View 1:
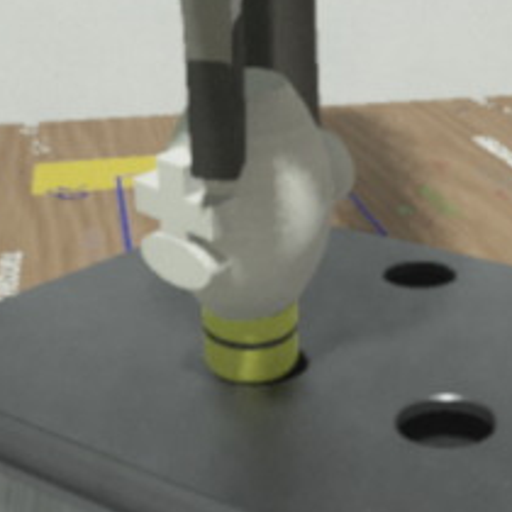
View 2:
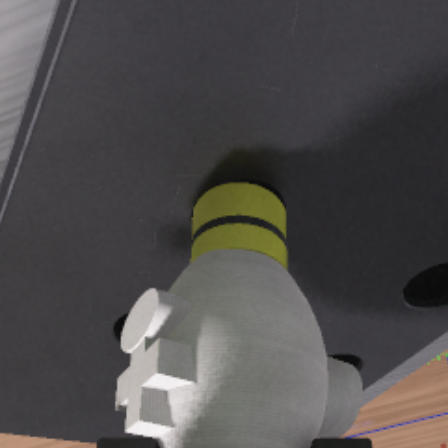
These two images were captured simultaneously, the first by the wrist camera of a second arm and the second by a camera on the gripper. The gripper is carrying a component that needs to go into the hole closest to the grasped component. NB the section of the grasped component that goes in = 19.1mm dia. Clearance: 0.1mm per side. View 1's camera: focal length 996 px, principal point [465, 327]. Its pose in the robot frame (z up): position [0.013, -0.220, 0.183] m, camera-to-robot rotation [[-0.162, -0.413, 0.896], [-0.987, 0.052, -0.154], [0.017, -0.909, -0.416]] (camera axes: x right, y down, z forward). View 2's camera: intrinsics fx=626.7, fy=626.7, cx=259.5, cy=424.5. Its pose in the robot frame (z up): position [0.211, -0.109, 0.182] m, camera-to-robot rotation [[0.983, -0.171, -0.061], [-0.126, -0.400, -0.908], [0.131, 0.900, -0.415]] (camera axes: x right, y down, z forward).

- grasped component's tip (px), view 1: [251, 357]
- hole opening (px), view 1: [262, 363]
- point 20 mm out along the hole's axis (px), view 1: [256, 275]
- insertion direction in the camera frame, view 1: [-0.02, 0.91, 0.42]
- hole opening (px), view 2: [239, 216]
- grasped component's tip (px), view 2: [239, 214]
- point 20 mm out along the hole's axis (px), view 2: [250, 294]
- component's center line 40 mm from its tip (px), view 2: [237, 393]
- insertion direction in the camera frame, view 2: [-0.13, -0.90, 0.42]
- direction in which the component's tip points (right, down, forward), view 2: [0.00, -0.94, 0.35]
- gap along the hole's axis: 2 mm
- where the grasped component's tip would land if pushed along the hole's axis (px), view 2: [238, 208]
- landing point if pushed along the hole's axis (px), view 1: [252, 363]
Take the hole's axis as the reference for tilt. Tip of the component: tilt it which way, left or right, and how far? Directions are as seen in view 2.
8° to the left
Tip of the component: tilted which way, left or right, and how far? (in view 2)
8° to the right
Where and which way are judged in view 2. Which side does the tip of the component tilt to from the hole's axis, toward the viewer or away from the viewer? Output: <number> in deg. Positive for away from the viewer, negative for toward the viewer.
-4
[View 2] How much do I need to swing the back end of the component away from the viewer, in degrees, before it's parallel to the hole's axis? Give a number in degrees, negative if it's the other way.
-4
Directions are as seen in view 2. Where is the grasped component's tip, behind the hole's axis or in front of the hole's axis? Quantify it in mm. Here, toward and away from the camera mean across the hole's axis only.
in front, 2 mm
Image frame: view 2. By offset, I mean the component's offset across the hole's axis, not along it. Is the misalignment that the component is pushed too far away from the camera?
No
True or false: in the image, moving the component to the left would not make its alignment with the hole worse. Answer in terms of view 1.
False
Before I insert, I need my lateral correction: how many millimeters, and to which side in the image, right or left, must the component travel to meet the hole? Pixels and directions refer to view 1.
2 mm, right
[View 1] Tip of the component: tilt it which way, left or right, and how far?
3° to the right
